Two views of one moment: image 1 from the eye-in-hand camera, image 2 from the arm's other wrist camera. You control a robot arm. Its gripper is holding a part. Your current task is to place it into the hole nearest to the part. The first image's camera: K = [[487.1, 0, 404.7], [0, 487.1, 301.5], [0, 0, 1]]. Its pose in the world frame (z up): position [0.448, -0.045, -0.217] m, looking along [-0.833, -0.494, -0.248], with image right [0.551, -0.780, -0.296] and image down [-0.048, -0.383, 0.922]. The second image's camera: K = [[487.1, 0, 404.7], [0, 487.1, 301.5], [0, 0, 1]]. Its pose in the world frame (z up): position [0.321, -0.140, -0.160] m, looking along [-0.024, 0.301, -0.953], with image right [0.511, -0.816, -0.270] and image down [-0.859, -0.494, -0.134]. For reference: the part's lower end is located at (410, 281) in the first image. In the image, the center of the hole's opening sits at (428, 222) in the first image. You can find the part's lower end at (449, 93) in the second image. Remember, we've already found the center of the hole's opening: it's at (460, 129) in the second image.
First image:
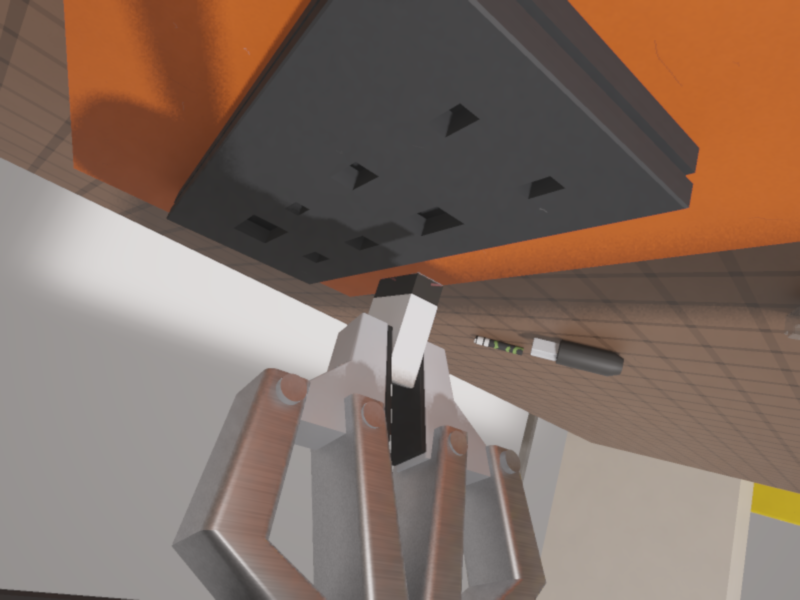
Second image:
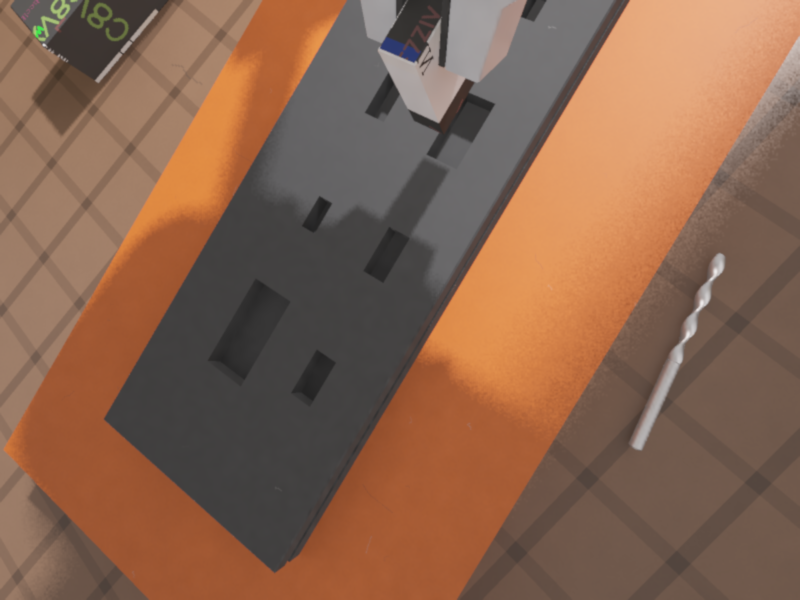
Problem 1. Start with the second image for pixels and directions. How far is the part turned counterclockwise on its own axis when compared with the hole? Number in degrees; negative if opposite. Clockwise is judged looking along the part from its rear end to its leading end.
0
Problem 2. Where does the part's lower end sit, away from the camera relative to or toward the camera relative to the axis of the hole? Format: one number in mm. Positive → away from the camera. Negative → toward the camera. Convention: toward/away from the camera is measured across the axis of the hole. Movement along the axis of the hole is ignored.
0
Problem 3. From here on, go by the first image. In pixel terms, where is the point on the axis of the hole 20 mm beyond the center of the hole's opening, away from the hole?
(402, 302)
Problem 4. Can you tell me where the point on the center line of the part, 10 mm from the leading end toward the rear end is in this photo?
(397, 323)
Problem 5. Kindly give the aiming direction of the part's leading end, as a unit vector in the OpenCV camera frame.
[0.29, -0.92, 0.25]
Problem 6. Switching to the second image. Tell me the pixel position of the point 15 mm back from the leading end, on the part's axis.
(433, 45)
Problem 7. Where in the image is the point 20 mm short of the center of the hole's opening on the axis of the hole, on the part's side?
(442, 78)
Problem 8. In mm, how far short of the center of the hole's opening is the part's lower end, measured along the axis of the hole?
15 mm
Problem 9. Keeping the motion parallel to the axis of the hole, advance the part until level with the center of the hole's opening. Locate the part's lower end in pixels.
(461, 129)
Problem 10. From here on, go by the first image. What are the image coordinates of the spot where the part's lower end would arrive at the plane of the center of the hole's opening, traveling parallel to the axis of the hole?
(429, 223)
